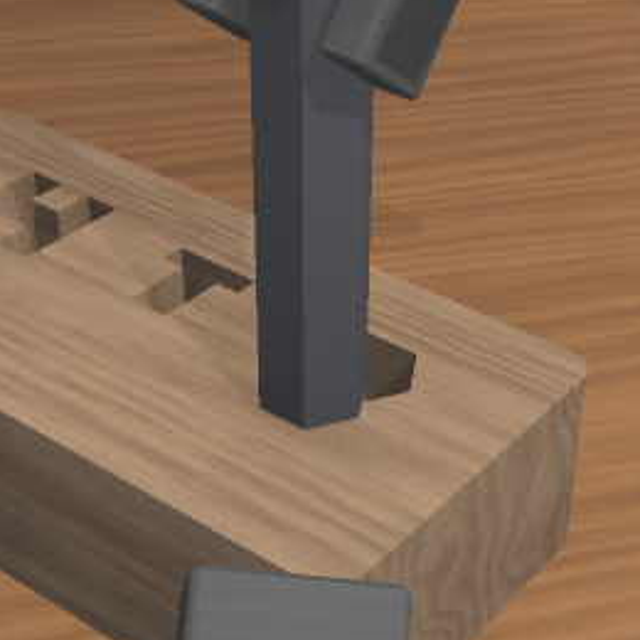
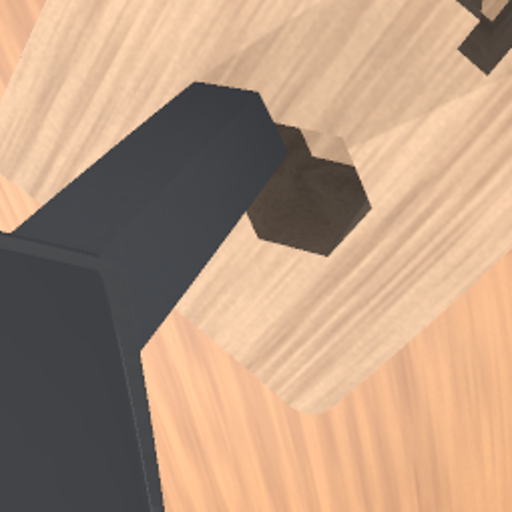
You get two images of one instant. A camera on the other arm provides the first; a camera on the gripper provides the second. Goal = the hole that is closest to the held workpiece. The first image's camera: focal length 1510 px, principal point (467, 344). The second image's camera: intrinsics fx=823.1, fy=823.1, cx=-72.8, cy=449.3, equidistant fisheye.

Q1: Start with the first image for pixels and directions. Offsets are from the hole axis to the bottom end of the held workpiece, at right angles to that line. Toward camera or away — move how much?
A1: 8.4 mm away from the camera.

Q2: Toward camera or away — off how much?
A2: 8.4 mm toward the camera.

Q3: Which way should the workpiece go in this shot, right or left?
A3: It should go right.

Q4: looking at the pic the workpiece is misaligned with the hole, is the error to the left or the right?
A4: to the left

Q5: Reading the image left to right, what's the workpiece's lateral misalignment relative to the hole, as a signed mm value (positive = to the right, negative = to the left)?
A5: -6.3 mm
